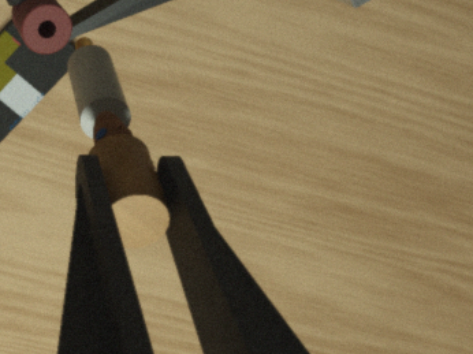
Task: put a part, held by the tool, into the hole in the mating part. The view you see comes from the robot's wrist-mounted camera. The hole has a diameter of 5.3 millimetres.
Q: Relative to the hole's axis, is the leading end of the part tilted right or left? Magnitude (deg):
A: 4° right
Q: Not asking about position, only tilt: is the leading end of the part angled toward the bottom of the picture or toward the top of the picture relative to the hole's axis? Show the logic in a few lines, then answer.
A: Leading end at (83, 45)
50 mm back along its center line: (111, 138)
If it were straight, that would be at (133, 105)
The difference has a component of 34.3 px toward the bottom of the picture
At about 4.37 px/mm, that's 34.3 / 4.37 = 7.8 mm
Its back end leans asin(7.8 / 50) = 9° that way, so its leading end points toward the top of the picture
Answer: Up
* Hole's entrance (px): (47, 29)
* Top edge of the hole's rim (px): (47, 20)
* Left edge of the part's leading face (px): (74, 44)
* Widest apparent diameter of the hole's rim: 19 px
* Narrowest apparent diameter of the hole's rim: 18 px
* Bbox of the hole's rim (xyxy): [37, 20, 56, 38]
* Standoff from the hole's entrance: 17.0 mm
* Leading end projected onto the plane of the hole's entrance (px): (71, 29)
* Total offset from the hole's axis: 7.0 mm
